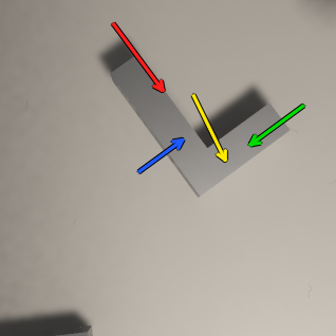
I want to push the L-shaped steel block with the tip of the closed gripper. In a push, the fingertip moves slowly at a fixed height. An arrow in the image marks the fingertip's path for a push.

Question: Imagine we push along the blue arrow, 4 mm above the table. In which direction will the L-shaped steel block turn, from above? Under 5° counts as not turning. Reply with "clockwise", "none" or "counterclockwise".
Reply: none
